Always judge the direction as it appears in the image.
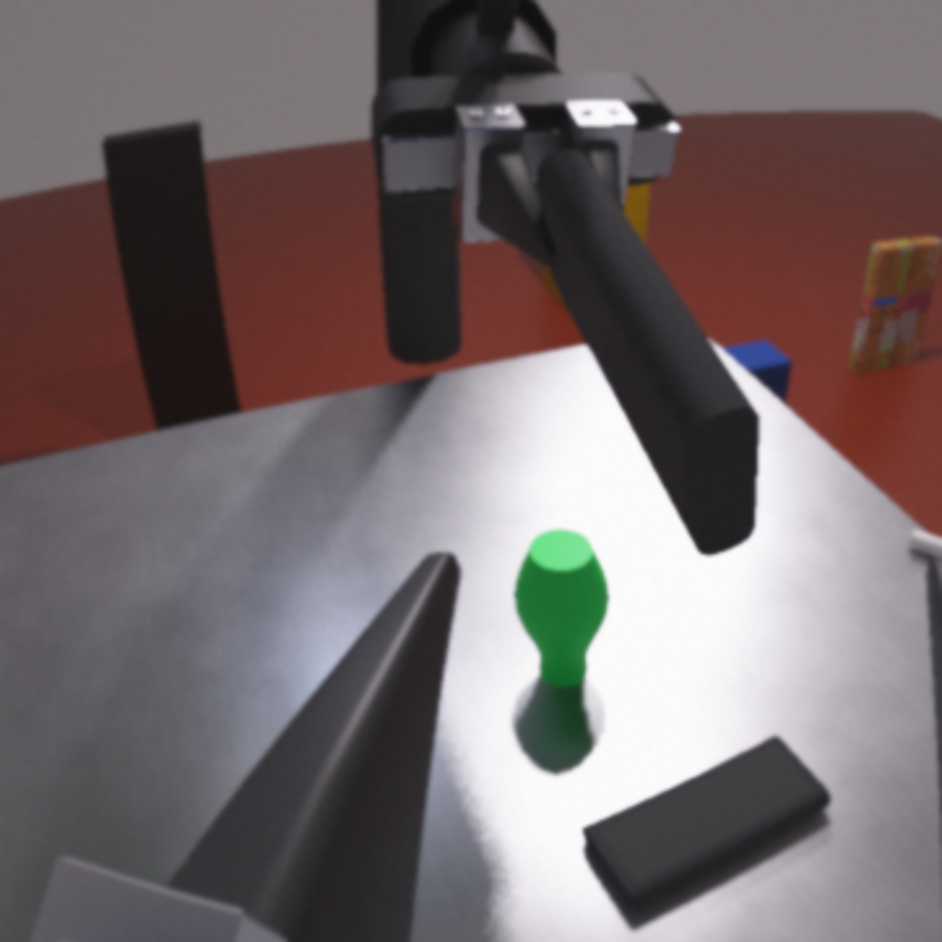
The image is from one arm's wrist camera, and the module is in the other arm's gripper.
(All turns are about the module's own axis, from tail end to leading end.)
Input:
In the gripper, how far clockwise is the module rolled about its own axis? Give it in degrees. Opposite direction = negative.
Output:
-12
